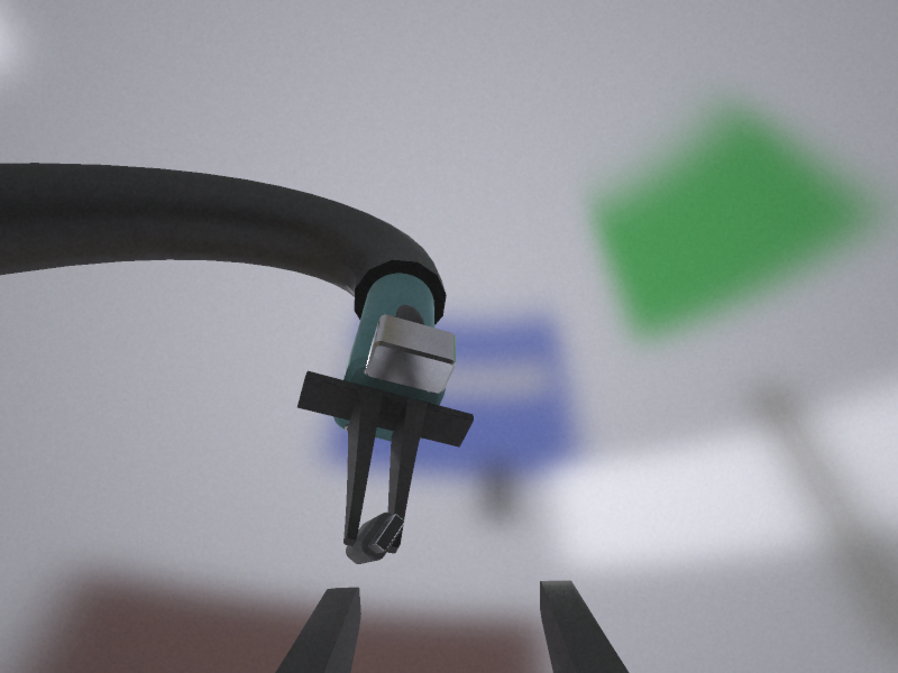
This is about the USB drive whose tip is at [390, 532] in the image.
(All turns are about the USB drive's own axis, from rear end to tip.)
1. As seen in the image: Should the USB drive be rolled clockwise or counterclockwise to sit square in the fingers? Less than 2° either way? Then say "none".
counterclockwise

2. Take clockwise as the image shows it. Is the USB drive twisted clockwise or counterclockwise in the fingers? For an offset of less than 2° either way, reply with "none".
clockwise

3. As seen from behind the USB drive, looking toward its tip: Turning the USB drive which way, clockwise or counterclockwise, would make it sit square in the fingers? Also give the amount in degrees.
26° clockwise

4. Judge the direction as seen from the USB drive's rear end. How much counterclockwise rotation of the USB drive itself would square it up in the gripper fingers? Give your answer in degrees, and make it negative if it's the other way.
-26
